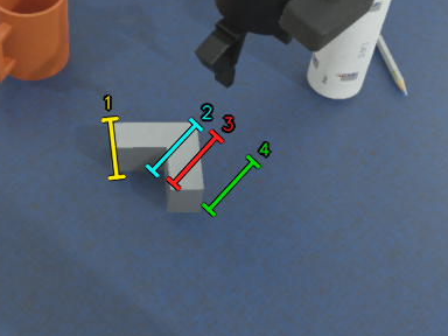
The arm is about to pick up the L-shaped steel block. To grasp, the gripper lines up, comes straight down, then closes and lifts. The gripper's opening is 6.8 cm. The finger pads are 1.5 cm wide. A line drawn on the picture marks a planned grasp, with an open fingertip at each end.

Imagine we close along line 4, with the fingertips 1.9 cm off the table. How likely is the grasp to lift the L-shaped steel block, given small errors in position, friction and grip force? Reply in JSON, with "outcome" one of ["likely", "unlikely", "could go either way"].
{"outcome": "unlikely"}
